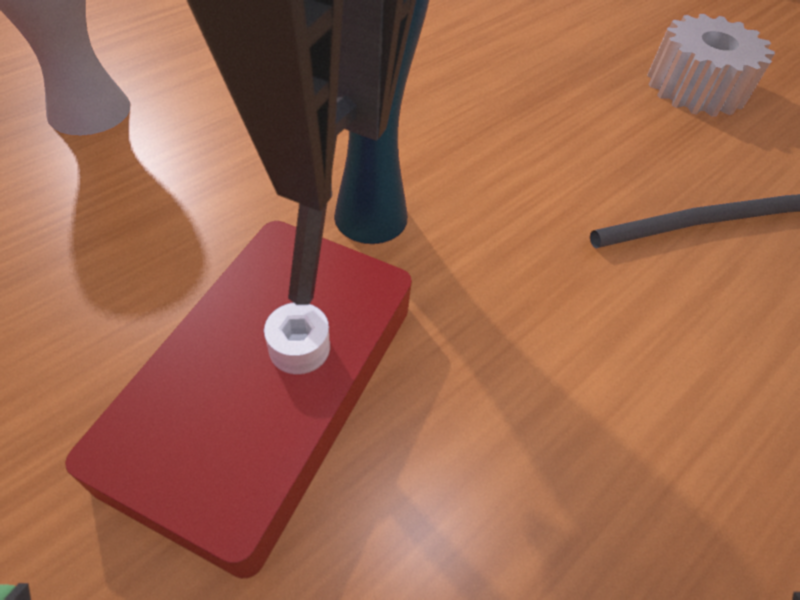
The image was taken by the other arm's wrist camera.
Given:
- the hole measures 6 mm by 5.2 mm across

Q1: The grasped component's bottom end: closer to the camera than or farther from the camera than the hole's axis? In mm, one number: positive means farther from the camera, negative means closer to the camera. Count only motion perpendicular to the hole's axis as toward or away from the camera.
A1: 4.7
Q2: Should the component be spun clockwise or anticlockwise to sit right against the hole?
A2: clockwise
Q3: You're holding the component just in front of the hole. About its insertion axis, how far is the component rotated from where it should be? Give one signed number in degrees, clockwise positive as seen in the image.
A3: -10°
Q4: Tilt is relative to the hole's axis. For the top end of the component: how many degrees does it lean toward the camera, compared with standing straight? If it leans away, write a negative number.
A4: -17°
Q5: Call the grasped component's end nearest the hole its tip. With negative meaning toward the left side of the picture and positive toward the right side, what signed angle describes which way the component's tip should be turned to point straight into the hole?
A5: +12°
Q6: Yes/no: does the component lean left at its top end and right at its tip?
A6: no
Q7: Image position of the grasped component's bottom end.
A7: [300, 299]
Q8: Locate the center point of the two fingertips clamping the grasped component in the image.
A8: [334, 160]
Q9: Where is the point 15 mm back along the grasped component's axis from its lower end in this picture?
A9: [309, 233]
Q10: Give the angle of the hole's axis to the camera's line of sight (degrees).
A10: 34°
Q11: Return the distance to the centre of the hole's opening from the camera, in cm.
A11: 11.8 cm
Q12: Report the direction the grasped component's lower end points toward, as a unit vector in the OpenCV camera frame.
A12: [-0.19, 0.81, 0.55]
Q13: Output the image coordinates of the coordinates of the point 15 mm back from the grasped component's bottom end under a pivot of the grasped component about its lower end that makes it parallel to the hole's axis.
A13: [294, 249]
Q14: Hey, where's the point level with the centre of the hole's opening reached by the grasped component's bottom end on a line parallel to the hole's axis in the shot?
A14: [301, 308]
